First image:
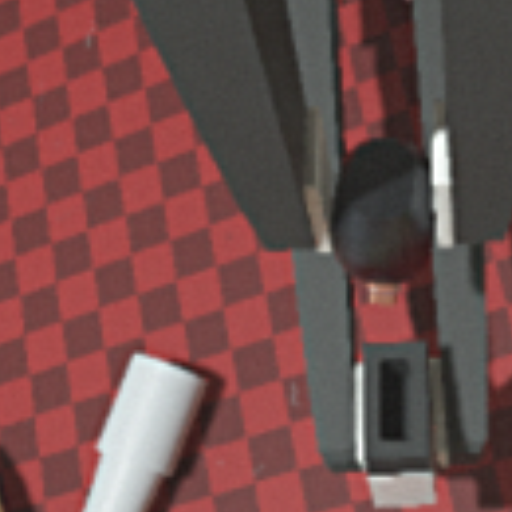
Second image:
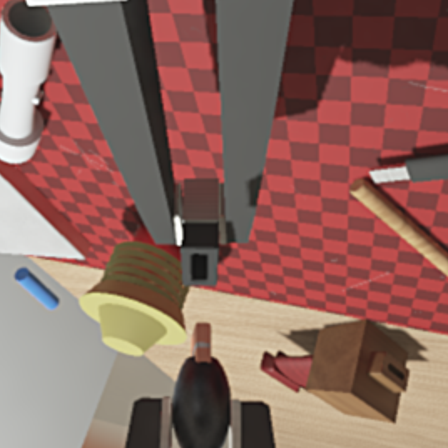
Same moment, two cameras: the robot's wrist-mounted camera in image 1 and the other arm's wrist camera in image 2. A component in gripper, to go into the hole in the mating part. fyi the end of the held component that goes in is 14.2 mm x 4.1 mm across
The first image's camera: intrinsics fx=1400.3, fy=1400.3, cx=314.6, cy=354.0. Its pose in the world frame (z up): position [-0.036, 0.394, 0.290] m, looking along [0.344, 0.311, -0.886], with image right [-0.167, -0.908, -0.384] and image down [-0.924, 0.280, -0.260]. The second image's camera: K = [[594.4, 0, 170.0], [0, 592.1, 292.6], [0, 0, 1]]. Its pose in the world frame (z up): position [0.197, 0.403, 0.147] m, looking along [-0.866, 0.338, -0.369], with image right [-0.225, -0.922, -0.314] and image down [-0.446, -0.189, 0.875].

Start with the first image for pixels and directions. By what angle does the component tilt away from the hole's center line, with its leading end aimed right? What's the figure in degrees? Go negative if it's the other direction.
-1

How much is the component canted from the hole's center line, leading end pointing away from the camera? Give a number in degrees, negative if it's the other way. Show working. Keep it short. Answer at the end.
Leading end at [389, 263]
30 mm back along its center line: [382, 186]
If it were straight, that would be at [374, 164]
The difference has a component of 22.7 px toward the camera
At about 6.31 px/mm, that's 22.7 / 6.31 = 3.6 mm
Its back end leans asin(3.6 / 30) = 7° that way, so its leading end points away from the camera
Answer: +7

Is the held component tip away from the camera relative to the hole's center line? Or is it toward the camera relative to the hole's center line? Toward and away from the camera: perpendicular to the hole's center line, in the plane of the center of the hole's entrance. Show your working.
The first image: leading end at [389, 263], hole at [395, 398]
The second image: leading end at [200, 331], hole at [199, 268]
Let g be the gap along the axis, d the offset away from the first image's camera, and s the offset to the right in the first image
s ≈ 2.4 mm
In the first image it looks 21.0 mm out along the axis: 0.37 g + 0.93 d - 0.01 s = 21.0
In the second image it looks 17.2 mm out along the axis: 0.84 g - 0.54 d - 0.09 s = 17.2
Solving: g = 28.1 mm, d = 11.4 mm
Answer: Away

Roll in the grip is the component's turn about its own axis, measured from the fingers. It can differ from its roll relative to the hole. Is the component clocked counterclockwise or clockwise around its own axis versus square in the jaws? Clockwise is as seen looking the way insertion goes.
Clockwise

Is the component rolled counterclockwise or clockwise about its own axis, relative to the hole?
Clockwise

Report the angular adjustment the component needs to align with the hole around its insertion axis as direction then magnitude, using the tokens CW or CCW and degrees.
CCW 7
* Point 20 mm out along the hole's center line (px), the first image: [387, 352]
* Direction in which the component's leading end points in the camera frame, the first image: [0.08, 0.29, 0.95]
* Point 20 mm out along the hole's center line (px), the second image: [198, 324]
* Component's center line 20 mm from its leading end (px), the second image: [201, 404]
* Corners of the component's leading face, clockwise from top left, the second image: [195, 322], [210, 322], [204, 340], [190, 339]
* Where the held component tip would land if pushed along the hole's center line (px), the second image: [202, 246]
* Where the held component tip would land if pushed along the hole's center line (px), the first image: [399, 336]
